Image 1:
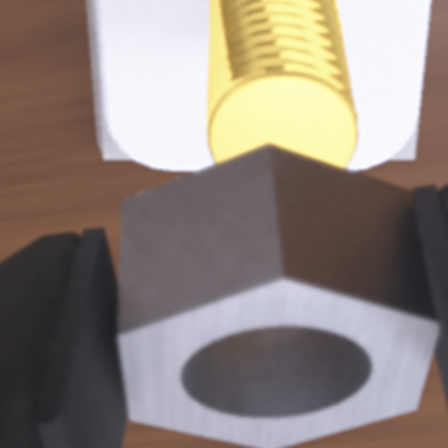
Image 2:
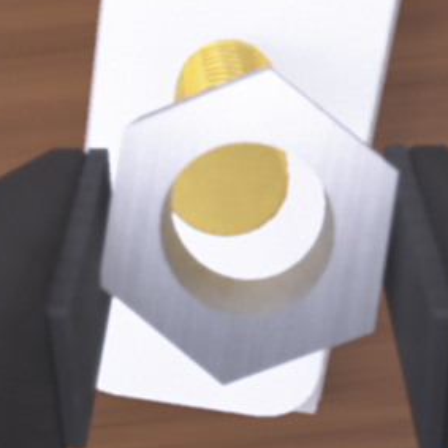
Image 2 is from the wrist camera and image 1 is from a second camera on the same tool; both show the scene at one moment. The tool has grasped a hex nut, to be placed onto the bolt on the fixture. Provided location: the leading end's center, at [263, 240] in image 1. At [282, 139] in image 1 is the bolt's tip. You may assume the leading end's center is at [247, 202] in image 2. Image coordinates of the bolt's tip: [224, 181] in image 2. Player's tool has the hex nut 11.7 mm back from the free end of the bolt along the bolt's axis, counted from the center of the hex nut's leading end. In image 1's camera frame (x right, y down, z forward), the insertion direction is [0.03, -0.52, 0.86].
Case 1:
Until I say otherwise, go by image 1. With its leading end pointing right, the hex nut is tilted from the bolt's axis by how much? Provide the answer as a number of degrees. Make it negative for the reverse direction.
-2
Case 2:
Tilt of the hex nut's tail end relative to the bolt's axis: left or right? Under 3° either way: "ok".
ok
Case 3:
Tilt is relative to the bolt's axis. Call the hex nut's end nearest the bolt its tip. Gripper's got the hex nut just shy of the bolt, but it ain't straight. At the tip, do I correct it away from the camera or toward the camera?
Away
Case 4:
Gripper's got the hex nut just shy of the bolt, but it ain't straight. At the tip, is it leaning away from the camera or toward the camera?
Toward
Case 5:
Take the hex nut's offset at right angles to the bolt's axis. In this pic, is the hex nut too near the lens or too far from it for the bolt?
Too far
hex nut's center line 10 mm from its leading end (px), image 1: [272, 337]
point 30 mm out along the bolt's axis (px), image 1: [298, 360]
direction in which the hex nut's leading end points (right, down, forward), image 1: [-0.03, -0.73, 0.68]
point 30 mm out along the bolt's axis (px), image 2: [219, 325]
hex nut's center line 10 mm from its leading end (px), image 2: [246, 221]
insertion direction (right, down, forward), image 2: [0.06, -0.28, 0.96]
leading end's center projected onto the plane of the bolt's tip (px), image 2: [246, 157]
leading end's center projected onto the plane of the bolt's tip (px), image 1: [260, 166]
